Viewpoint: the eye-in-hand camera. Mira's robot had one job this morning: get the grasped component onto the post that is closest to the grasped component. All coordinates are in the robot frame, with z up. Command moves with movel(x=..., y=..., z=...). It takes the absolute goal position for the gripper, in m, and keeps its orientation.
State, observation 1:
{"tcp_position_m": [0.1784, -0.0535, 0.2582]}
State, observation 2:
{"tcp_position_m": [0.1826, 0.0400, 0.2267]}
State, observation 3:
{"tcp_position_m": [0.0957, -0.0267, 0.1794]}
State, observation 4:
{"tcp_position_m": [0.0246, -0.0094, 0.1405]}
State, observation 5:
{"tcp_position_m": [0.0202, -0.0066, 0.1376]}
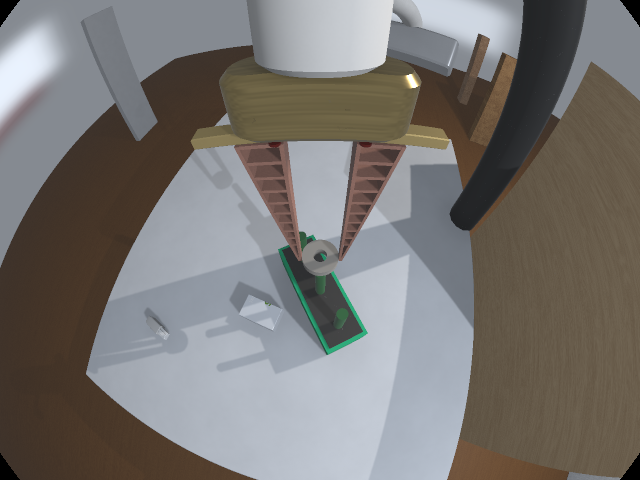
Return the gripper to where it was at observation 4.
movel(x=0.0246, y=-0.0094, z=0.1405)
